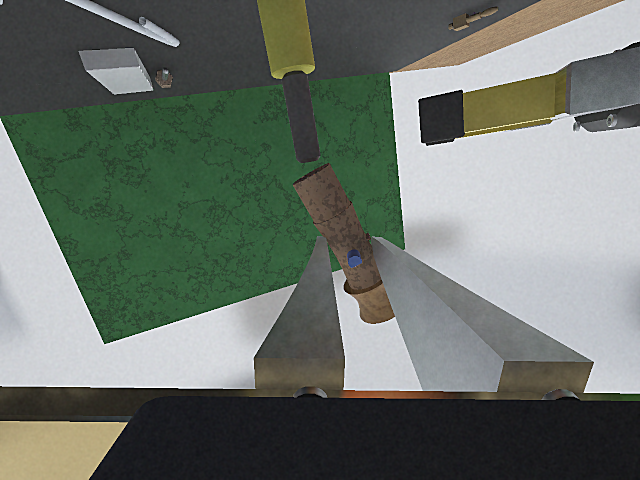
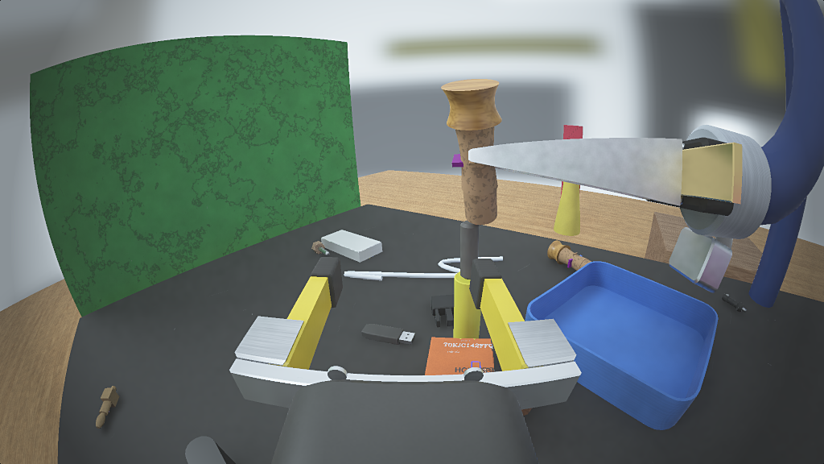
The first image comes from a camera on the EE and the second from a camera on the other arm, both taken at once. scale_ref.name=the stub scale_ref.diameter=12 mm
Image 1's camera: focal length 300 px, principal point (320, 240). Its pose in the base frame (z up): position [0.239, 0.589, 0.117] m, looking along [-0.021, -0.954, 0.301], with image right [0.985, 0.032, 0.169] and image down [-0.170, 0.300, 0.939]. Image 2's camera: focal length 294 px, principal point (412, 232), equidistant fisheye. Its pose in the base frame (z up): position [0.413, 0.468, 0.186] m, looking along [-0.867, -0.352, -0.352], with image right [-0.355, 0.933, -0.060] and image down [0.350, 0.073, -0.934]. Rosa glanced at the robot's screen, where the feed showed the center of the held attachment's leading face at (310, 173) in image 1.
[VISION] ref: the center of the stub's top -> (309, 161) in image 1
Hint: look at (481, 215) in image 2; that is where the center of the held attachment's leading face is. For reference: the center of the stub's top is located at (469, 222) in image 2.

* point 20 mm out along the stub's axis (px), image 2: (469, 191)
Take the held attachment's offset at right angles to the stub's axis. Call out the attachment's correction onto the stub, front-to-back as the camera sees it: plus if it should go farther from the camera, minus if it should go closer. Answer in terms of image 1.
+7.4 mm
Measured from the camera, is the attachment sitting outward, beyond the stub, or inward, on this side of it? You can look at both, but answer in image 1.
Inward
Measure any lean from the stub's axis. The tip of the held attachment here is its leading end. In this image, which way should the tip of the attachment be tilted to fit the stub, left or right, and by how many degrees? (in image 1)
Right, 19 degrees
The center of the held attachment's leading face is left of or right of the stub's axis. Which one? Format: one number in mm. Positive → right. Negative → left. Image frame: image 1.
-0.3
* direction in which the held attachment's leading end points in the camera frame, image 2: [0.18, 0.77, 0.62]
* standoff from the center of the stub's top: 5.1 mm
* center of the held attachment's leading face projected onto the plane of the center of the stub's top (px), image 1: (308, 162)
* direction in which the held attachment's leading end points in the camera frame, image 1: [-0.48, -0.83, -0.29]
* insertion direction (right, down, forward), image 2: [0.06, 0.93, 0.35]
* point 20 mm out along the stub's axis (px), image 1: (316, 201)
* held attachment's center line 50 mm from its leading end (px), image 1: (357, 258)
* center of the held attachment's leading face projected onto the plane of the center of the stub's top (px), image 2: (481, 222)
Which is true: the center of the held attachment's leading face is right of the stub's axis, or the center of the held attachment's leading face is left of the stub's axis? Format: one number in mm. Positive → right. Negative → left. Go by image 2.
7.3
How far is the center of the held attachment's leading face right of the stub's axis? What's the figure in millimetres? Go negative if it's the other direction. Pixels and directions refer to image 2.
7.3
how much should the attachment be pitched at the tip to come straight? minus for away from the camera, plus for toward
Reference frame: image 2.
+19°
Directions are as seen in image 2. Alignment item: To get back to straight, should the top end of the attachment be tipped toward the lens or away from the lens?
The top end should be tipped 19° away from the lens.
